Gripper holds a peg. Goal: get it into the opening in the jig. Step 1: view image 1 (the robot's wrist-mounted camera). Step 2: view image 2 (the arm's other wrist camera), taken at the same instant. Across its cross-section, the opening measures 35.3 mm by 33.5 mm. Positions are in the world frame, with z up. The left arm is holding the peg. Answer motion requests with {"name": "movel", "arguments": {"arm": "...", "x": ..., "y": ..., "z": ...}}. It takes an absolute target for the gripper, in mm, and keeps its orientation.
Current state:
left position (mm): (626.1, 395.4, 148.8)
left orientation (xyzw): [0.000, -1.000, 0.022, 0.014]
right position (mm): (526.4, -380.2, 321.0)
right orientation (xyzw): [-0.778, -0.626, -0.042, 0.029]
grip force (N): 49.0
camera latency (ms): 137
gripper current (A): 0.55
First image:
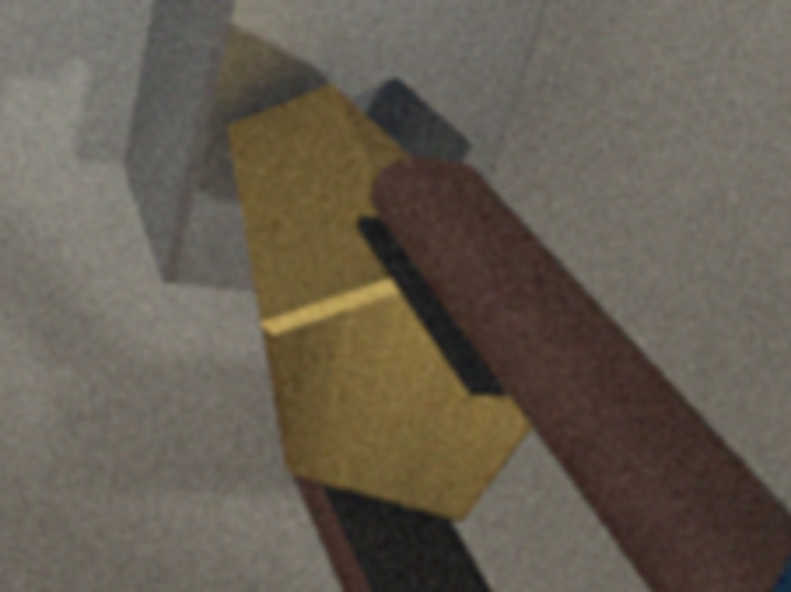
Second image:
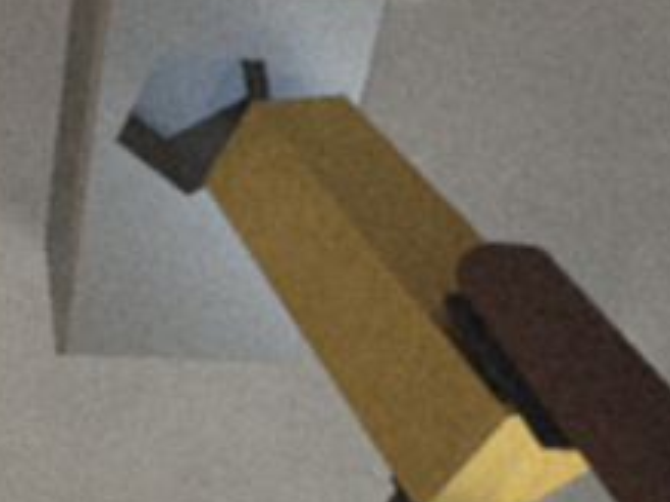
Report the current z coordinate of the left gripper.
148.8

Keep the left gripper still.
{"name": "movel", "arguments": {"arm": "left", "x": 626.1, "y": 395.4, "z": 148.8}}

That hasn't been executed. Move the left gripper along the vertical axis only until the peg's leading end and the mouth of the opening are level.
{"name": "movel", "arguments": {"arm": "left", "x": 626.1, "y": 395.4, "z": 141.6}}
